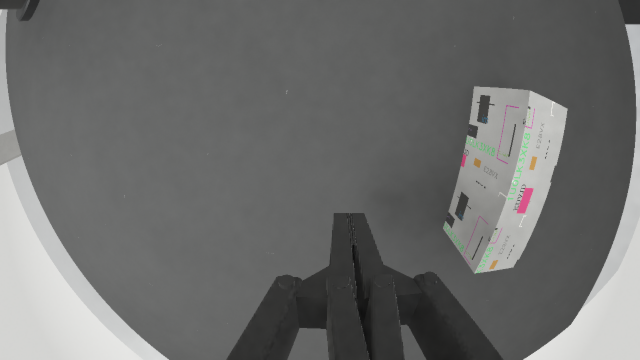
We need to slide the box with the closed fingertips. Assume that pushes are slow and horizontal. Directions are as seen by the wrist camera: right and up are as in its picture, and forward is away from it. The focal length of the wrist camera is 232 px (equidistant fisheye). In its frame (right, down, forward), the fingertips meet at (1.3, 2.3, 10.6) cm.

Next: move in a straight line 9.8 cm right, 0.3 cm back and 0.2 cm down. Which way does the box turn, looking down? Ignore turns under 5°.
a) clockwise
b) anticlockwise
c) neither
b

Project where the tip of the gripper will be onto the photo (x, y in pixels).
(508, 221)

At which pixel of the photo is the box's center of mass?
(503, 178)
